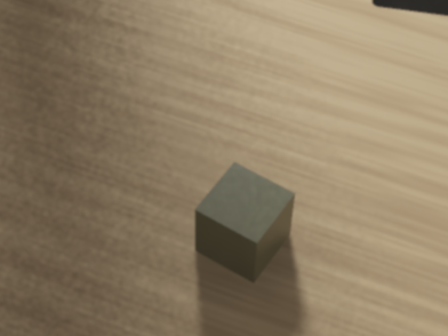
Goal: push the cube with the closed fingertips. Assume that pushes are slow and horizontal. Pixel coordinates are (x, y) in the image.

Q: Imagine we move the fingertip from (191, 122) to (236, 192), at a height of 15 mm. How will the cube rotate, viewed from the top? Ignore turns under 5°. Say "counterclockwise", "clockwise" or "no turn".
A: clockwise
